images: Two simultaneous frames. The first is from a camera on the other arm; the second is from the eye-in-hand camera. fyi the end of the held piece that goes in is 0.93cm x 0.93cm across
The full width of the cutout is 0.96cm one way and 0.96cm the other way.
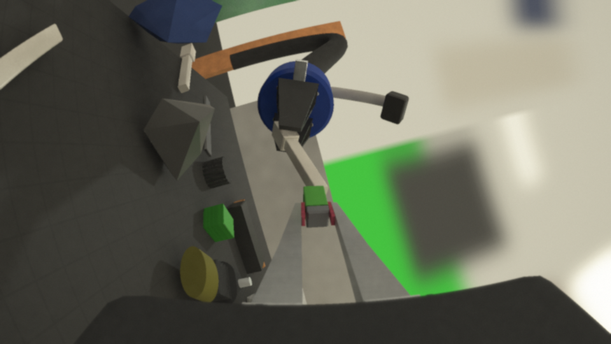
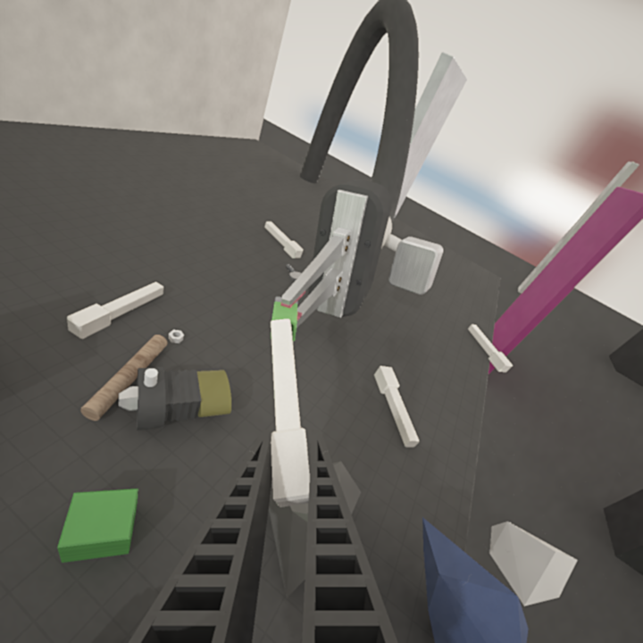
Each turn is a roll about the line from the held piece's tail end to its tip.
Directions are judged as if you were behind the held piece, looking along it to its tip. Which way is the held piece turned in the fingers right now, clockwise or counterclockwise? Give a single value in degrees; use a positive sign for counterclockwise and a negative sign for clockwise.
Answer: 0.5
